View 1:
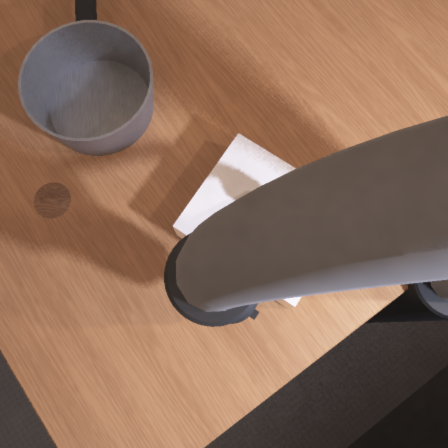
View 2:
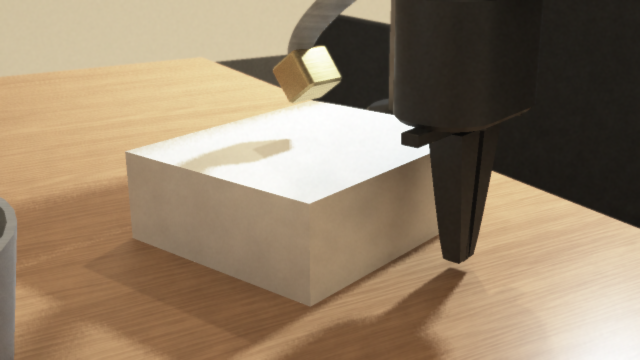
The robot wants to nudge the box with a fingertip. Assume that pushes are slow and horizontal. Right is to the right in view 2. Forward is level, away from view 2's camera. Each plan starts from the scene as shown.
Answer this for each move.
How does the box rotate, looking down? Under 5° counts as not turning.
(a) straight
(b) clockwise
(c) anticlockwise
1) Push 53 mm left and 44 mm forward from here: a
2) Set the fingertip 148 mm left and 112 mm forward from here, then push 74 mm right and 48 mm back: a
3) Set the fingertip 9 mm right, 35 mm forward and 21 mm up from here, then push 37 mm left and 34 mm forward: c
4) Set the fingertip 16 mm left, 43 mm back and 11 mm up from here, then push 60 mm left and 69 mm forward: b
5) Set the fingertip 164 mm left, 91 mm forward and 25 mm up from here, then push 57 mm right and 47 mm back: c
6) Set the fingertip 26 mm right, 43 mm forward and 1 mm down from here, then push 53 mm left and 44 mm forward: c
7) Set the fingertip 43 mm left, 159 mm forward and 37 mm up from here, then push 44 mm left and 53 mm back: c
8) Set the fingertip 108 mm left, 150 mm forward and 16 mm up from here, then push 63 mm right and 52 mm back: b
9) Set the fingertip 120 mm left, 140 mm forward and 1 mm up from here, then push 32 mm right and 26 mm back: b
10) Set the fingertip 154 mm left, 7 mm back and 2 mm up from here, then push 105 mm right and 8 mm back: c
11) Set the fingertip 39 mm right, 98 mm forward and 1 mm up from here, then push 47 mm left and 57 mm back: b
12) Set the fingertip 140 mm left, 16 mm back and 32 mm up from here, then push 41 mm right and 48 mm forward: a
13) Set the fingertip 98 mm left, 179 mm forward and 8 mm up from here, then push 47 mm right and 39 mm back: b
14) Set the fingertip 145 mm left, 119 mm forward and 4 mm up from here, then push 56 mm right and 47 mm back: a
